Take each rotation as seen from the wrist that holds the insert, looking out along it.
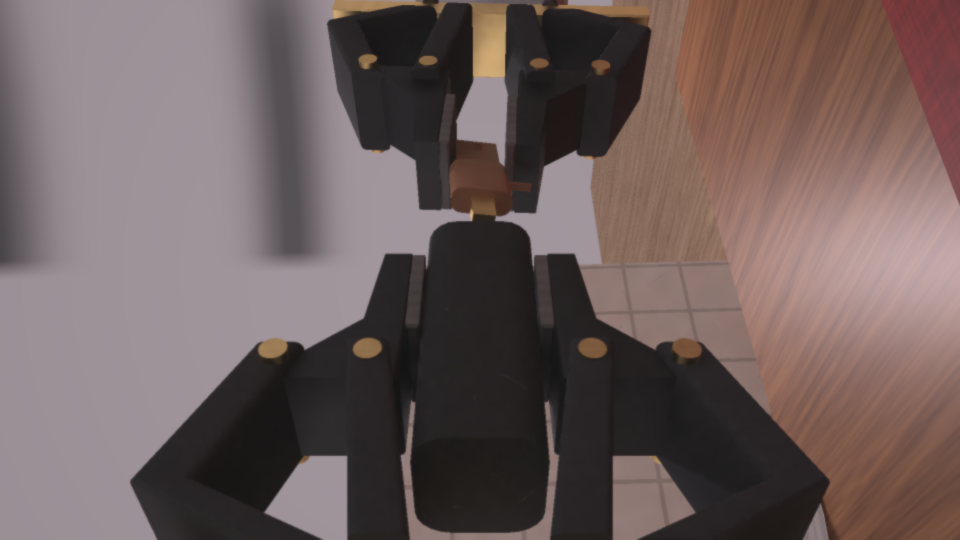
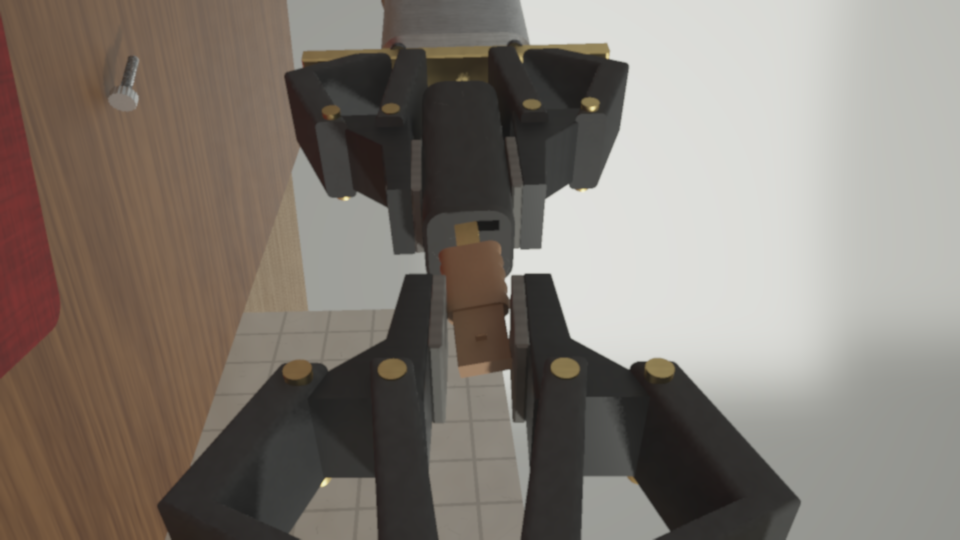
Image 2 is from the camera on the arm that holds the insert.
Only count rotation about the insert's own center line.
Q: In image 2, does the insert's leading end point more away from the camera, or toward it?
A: Away
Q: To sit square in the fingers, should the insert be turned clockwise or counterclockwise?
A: Clockwise
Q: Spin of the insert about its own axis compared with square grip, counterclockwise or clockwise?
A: Counterclockwise
